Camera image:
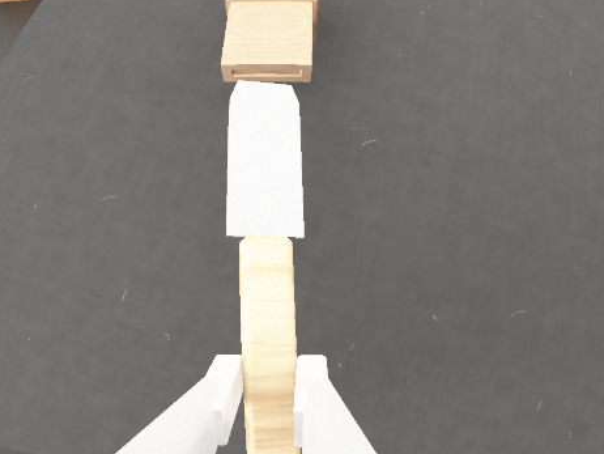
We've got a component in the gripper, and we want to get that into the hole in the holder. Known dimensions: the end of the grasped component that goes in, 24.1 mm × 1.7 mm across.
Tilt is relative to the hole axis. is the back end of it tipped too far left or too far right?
right

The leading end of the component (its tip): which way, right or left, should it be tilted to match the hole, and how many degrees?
Right, 2.8°

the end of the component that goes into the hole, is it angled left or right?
left

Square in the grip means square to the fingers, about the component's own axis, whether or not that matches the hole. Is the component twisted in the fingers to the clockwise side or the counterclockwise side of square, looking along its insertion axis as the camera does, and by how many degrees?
the clockwise side, 16.1 degrees

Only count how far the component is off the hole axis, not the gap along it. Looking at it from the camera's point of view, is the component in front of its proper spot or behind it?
front

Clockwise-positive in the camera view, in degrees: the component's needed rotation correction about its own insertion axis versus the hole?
-13.4°

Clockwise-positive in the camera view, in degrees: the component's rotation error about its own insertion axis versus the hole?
13.4°
